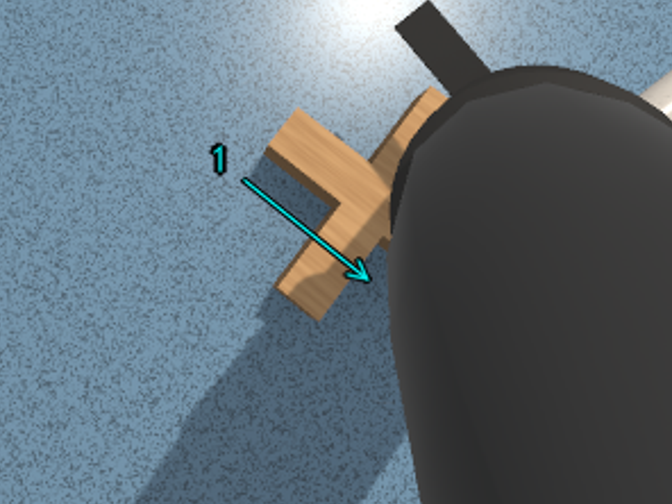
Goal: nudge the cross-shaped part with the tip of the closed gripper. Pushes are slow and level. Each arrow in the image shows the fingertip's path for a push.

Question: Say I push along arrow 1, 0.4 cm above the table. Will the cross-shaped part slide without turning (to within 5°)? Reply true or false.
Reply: false
